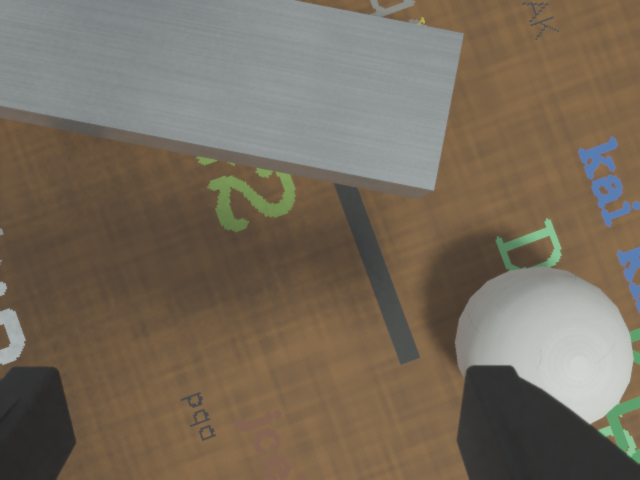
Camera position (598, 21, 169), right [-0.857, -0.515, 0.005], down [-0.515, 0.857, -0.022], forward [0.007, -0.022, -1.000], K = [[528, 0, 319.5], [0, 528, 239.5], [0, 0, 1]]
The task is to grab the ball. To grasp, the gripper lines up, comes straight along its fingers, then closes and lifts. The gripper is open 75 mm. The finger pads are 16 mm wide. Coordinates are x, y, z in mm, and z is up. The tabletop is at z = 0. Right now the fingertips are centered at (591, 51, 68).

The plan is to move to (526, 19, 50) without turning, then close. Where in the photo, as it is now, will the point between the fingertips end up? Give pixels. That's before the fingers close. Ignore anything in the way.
(592, 405)

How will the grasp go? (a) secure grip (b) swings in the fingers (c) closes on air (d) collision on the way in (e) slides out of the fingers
c

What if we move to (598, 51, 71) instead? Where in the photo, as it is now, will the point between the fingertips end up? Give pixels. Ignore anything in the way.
(229, 392)

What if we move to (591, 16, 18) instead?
(345, 250)

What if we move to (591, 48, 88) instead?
(263, 425)

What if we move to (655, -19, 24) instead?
(214, 24)

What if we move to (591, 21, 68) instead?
(347, 268)

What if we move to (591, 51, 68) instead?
(263, 404)
